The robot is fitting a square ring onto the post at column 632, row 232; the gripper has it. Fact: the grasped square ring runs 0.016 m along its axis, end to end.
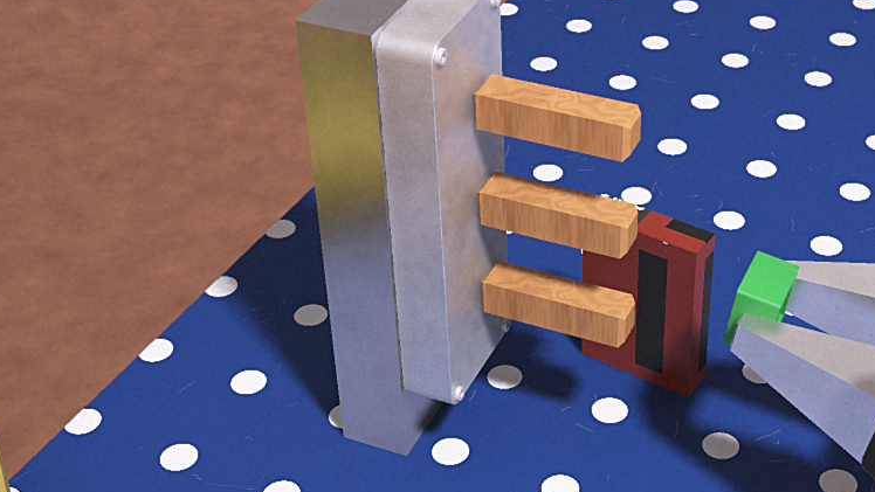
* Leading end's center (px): [740, 296]

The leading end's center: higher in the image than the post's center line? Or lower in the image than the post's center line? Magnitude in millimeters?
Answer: Lower, 13.1 mm

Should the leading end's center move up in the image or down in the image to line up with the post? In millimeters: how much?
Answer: Up, 13.1 mm
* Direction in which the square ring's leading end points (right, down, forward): [-0.91, -0.34, 0.24]

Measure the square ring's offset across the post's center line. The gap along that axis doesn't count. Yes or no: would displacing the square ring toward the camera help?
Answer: Yes

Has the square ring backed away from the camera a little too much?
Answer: Yes

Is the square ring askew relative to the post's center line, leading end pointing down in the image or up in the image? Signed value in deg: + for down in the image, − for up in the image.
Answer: -7

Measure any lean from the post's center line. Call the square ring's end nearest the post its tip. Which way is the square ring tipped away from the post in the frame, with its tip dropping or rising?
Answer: rising

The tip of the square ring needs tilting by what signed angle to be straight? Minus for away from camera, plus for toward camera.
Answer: -5°

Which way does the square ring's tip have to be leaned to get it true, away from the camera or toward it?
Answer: Away
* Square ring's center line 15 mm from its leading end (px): [779, 311]
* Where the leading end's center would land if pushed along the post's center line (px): [632, 269]
